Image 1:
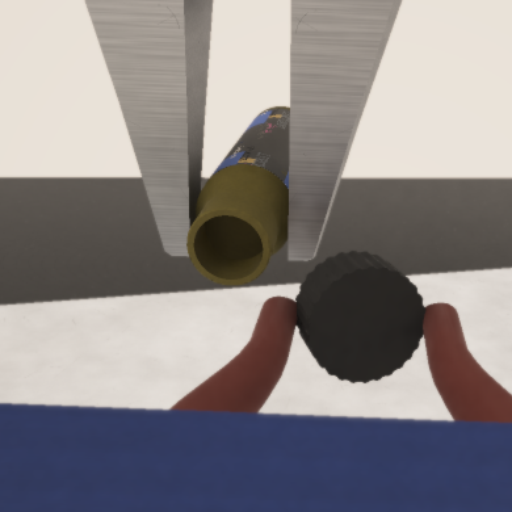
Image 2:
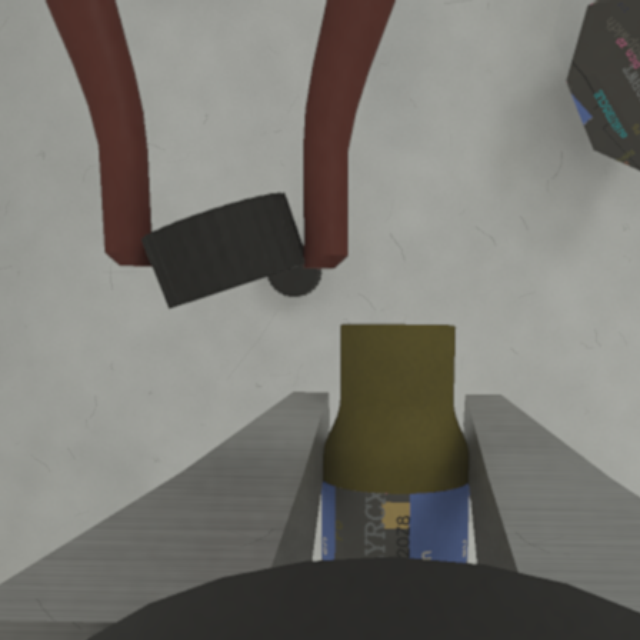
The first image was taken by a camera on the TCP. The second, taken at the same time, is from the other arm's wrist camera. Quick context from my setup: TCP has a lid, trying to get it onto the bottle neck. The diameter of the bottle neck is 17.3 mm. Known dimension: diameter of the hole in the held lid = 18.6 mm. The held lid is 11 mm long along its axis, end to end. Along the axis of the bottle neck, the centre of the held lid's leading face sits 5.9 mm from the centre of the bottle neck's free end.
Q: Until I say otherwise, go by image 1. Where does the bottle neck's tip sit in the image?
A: [228, 248]
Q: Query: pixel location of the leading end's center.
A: [351, 306]
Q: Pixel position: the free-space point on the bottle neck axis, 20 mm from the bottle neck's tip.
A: [207, 290]
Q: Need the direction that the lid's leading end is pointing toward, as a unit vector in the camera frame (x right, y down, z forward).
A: [-0.31, -0.33, 0.89]
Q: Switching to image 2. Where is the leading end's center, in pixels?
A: [239, 285]
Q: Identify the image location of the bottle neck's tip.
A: [398, 324]
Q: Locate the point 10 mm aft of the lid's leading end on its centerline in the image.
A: [217, 224]
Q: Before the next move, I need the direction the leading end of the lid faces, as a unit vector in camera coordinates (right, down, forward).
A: [0.31, 0.92, 0.23]
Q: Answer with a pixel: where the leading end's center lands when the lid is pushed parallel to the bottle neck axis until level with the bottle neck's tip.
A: [240, 322]
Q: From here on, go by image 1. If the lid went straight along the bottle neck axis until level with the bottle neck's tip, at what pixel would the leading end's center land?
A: [351, 294]
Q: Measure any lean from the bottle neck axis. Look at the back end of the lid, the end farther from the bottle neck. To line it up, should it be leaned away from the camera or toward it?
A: Away
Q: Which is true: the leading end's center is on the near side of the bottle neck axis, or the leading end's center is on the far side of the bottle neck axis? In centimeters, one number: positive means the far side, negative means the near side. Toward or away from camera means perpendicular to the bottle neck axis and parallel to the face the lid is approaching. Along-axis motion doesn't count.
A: 0.28
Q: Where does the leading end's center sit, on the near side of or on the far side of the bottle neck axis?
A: far side
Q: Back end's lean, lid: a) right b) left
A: a
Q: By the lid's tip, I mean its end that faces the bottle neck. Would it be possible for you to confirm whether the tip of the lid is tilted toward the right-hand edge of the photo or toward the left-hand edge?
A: It is tilted toward the left-hand edge.
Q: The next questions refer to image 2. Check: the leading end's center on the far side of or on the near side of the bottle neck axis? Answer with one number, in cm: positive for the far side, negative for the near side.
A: 1.21
